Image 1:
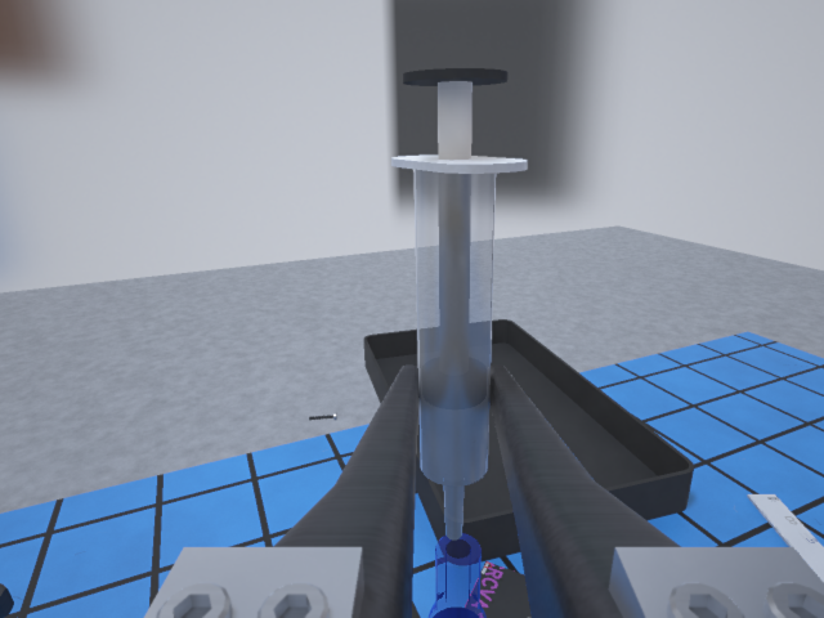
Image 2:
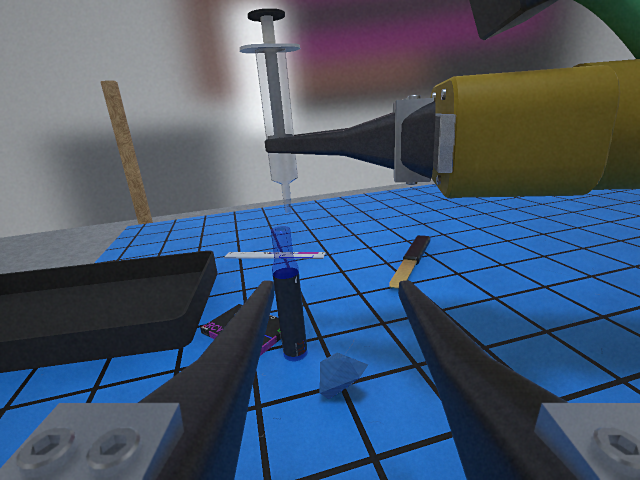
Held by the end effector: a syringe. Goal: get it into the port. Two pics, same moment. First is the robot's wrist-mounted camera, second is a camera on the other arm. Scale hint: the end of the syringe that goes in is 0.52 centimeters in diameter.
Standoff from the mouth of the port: 11.4 mm
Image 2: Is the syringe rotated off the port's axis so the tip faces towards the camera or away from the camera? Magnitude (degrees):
0°
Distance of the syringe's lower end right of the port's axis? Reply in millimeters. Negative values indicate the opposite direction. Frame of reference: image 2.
+6.2
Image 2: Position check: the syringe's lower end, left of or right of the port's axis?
Right
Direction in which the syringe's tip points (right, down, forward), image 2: [0.08, 0.93, 0.35]
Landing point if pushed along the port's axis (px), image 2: (290, 229)
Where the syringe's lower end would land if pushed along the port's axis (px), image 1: (453, 569)
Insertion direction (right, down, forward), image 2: [0.08, 0.94, 0.34]
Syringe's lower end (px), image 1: (453, 533)
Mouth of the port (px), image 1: (458, 548)
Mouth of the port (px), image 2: (280, 228)
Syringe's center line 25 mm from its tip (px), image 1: (454, 447)
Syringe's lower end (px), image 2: (288, 211)
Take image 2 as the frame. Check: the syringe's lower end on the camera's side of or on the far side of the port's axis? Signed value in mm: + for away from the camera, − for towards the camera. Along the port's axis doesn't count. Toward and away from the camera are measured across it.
-3.6
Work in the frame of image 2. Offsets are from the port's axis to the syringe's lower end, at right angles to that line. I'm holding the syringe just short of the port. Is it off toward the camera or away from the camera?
It's off toward the camera.
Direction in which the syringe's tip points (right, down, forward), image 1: [0.01, 0.94, 0.33]
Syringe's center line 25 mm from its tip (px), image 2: (283, 171)
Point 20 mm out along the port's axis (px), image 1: (459, 486)
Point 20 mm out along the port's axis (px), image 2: (276, 198)
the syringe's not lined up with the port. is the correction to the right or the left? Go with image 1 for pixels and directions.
to the right
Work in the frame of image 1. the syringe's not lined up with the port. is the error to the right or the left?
to the left
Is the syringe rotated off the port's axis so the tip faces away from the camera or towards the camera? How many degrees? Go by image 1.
0°
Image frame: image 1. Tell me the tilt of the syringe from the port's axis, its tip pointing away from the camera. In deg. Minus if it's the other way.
0
